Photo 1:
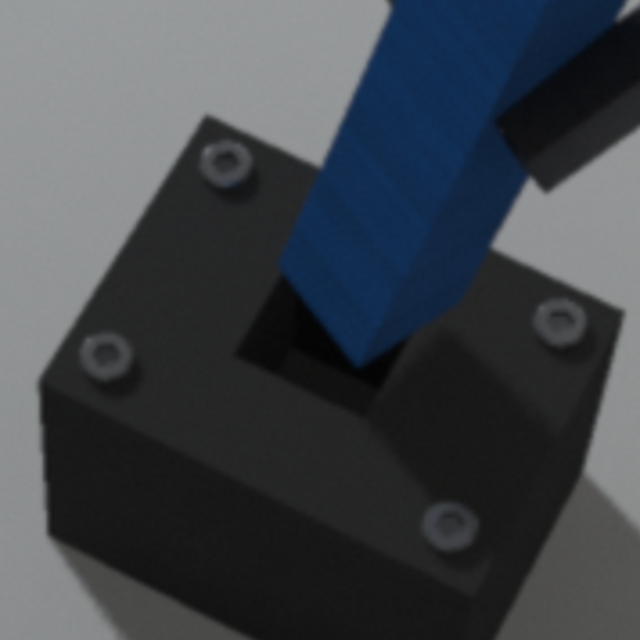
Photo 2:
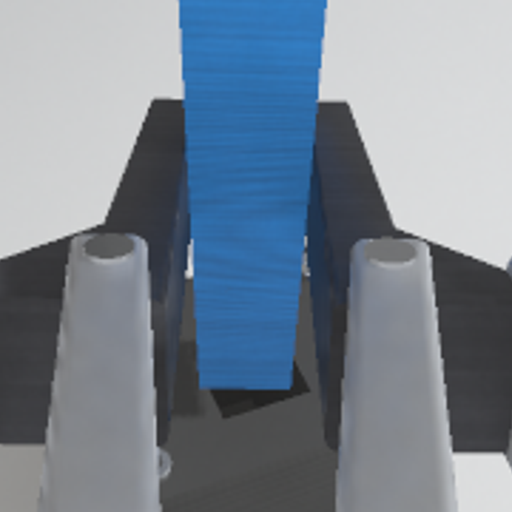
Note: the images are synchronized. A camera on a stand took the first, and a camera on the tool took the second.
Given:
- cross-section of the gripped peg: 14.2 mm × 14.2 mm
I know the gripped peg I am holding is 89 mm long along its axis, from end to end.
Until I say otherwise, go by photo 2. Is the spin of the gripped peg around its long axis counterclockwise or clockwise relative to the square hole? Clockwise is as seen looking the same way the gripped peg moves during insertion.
clockwise

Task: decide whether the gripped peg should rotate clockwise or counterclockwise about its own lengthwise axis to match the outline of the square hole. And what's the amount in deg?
counterclockwise, 24°

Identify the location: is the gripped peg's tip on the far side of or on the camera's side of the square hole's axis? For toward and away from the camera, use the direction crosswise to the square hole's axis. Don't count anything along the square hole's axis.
camera's side

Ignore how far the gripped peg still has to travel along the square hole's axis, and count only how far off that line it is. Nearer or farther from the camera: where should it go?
farther

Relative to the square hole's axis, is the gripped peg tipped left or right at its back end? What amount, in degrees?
left, 5°

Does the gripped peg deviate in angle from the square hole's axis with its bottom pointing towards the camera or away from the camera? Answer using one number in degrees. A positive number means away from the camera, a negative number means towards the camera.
+8
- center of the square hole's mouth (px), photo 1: [331, 329]
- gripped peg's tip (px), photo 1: [368, 284]
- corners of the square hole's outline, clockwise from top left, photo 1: [300, 241], [429, 303], [363, 419], [232, 355]
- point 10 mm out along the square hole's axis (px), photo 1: [336, 286]
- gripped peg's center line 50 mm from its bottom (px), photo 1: [485, 51]
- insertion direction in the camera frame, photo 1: [-0.02, 0.53, 0.85]
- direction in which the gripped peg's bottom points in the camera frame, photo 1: [-0.18, 0.50, 0.85]
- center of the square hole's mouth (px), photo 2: [248, 366]
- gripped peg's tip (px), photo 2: [245, 348]
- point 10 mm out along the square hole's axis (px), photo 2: [256, 331]
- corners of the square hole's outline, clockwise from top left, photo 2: [186, 341], [270, 317], [311, 391], [223, 419]
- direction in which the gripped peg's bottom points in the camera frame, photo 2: [0.00, 0.61, 0.79]
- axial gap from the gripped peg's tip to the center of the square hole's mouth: 9.5 mm
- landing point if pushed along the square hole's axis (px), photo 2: [238, 381]
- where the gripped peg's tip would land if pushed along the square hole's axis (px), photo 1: [363, 325]
